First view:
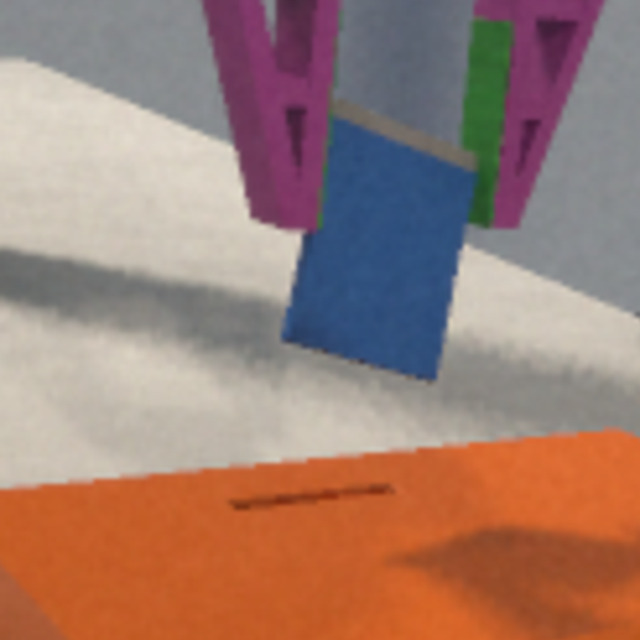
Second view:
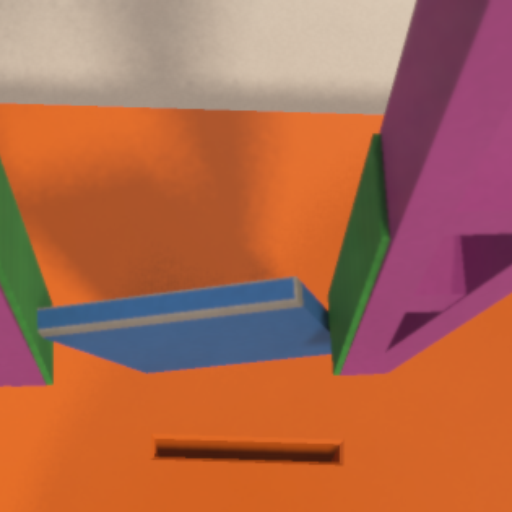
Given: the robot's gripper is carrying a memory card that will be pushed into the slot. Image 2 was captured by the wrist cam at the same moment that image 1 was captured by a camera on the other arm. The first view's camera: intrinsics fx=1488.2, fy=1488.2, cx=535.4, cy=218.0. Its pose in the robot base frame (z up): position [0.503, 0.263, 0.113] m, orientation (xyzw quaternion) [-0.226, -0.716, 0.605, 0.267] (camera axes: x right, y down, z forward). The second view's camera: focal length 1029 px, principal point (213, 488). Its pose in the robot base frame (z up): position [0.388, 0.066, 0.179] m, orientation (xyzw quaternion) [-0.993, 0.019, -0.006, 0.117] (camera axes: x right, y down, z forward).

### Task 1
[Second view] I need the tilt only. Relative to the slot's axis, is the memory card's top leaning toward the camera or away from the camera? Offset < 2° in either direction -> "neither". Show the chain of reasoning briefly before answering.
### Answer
Bottom at (245, 354)
30 mm back along its center line: (164, 309)
If it were straight, that would be at (258, 229)
The difference has a component of 80.9 px toward the camera
At about 10.7 px/mm, that's 80.9 / 10.7 = 7.6 mm
Its top leans asin(7.6 / 30) = 15° that way, so its bottom points away from the camera
So: toward
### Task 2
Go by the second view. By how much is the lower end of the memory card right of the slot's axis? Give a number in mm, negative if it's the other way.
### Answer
-1.6
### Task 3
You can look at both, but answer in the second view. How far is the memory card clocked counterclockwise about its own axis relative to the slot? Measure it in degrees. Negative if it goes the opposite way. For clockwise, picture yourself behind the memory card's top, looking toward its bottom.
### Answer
4
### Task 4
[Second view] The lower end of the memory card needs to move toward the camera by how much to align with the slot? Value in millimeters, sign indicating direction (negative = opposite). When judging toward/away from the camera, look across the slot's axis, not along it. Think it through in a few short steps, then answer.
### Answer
The second view: bottom at (245, 354), slot at (247, 449)
The first view: bottom at (360, 362), slot at (317, 495)
Let g be the gap along the axis, d the offset away from the second view's camera, and s the offset to the right in the second view
s ≈ -1.6 mm
In the second view it looks 10.8 mm out along the axis: 0.27 g + 0.96 d + 0.02 s = 10.8
In the first view it looks 17.3 mm out along the axis: 0.95 g - 0.29 d - 0.13 s = 17.3
Solving: g = 19.7 mm, d = 5.7 mm
So: 5.7
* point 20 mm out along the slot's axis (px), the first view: (331, 350)
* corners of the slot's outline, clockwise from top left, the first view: (229, 502), (391, 484), (400, 489), (238, 508)
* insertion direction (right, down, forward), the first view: [-0.11, 0.99, 0.13]
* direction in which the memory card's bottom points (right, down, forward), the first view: [-0.18, 0.96, -0.22]
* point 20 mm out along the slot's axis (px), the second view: (254, 402)
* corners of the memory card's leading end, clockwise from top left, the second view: (146, 356), (349, 333), (350, 352), (147, 373)
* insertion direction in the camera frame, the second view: [-0.01, 0.23, 0.97]
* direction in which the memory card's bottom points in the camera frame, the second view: [0.26, 0.00, 0.96]
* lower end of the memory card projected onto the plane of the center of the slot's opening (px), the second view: (240, 407)
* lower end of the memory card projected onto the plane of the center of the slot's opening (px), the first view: (346, 508)
